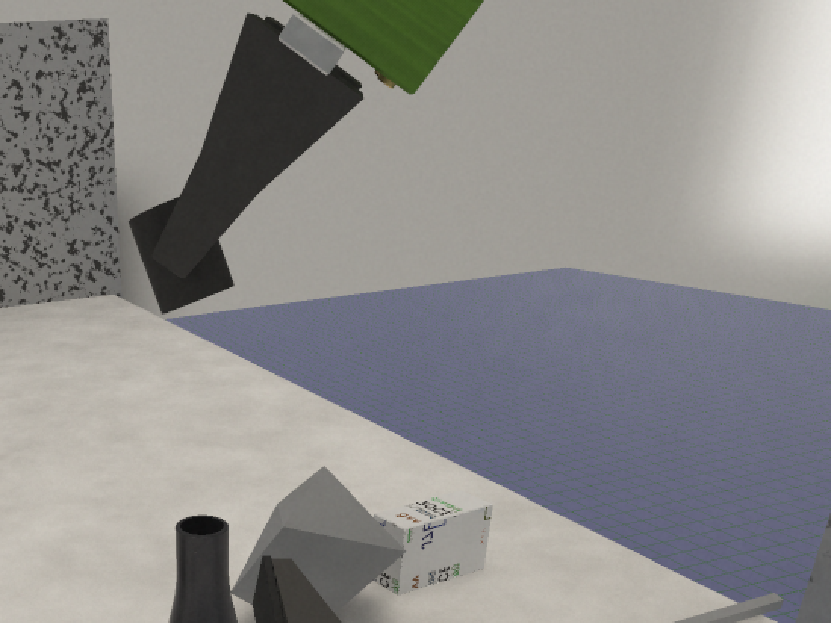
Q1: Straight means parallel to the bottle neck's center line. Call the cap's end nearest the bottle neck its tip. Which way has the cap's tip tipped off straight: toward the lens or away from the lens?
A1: Toward the lens, by 10°.
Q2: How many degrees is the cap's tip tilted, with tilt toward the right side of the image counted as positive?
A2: 19°
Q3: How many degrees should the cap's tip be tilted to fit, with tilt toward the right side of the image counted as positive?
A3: -19°
